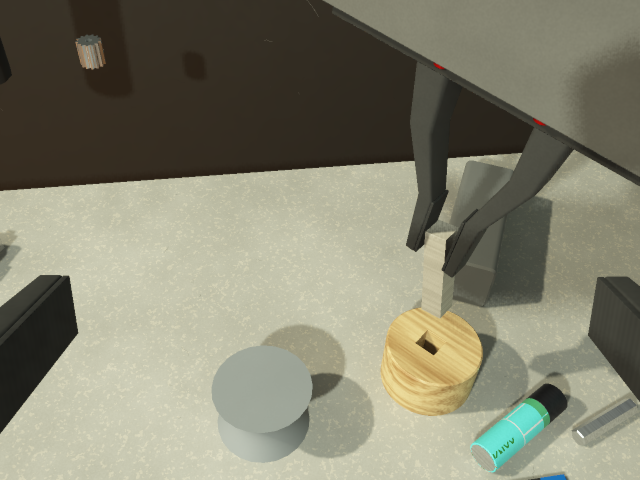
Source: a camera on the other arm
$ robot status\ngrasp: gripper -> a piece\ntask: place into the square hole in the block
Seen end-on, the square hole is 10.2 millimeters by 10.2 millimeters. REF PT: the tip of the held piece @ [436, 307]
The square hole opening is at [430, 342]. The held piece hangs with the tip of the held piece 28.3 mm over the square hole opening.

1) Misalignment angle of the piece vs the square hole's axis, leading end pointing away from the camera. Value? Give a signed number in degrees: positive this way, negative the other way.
-3

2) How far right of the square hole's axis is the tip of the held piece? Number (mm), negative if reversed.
-1.4

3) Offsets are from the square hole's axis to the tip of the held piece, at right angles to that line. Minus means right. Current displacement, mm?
1.4 mm

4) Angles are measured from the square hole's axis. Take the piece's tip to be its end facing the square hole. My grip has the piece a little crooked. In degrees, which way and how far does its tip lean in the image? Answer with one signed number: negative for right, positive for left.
-8°

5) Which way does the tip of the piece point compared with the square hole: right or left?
Right

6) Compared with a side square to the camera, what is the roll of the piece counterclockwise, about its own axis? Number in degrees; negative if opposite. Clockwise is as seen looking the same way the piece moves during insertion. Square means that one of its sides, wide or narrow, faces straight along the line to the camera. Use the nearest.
-30

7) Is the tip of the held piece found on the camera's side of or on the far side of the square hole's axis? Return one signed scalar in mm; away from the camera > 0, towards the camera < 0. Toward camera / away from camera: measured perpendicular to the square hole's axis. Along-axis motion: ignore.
-3.4

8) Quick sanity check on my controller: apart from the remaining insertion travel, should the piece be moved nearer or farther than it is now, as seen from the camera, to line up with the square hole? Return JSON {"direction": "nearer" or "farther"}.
{"direction": "farther"}
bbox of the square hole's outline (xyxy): [415, 329, 446, 355]
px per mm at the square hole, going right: 2.2
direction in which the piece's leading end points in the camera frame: [0.07, 0.78, 0.63]
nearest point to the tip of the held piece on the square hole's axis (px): [441, 302]
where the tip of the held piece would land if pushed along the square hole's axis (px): [426, 347]
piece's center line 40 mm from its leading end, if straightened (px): [454, 240]
